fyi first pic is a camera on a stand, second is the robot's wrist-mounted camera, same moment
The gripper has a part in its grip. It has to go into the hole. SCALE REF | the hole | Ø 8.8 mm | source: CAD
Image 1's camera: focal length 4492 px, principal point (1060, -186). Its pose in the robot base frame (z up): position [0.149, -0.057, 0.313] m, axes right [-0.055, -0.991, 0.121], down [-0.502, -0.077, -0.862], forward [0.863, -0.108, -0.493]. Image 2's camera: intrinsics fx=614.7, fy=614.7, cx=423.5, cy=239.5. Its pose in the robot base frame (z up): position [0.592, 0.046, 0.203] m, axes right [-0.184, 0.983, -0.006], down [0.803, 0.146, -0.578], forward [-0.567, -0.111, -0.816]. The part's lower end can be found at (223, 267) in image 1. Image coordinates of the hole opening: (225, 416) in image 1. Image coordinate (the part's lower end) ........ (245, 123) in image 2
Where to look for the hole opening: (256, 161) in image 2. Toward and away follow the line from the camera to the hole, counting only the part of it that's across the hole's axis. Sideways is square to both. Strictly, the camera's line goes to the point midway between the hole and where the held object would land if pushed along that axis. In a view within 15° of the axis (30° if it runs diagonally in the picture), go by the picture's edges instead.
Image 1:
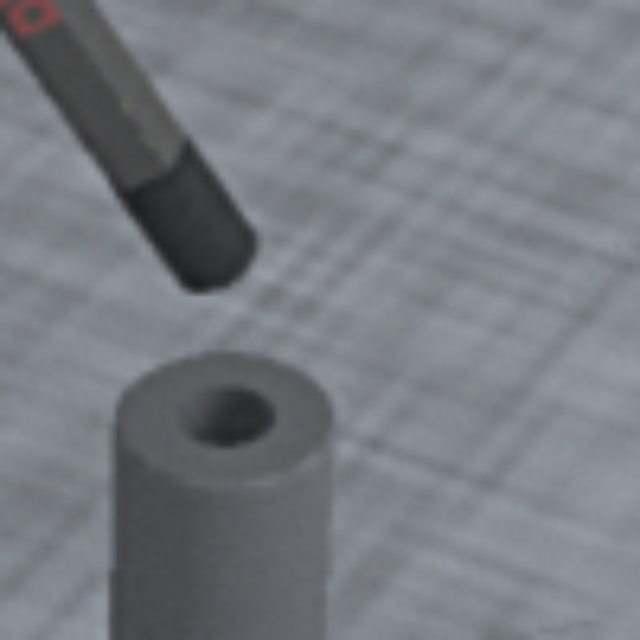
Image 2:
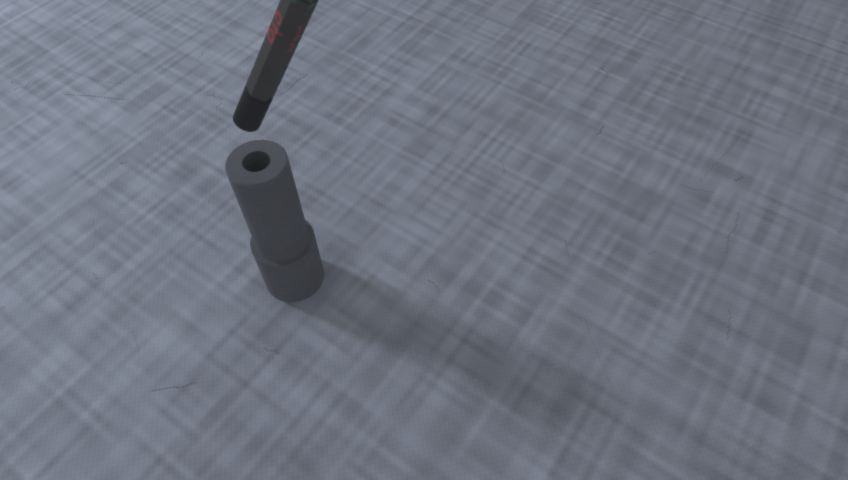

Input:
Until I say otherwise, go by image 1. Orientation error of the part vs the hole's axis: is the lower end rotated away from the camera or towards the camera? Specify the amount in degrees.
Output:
4° away

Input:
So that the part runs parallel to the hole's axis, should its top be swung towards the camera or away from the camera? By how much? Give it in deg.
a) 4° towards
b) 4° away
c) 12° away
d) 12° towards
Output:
b

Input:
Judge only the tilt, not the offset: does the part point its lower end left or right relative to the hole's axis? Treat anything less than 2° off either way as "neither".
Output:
right

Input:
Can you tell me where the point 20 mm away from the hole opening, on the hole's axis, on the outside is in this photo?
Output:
(232, 233)

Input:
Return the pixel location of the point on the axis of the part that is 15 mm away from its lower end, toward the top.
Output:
(140, 148)

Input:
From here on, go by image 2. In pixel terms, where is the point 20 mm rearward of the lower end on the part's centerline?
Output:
(266, 75)

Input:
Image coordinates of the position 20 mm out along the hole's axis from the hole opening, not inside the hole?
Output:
(240, 113)

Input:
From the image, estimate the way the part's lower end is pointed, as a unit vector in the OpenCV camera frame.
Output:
[-0.49, 0.51, 0.71]

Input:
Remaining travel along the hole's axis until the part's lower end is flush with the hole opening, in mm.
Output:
16.3 mm

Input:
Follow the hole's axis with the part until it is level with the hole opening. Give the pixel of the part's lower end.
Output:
(258, 161)

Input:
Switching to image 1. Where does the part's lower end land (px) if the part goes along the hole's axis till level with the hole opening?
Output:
(218, 416)

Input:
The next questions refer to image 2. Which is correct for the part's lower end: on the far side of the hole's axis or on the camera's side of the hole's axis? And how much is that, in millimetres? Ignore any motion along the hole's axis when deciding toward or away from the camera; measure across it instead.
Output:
0.3 mm to the camera's side
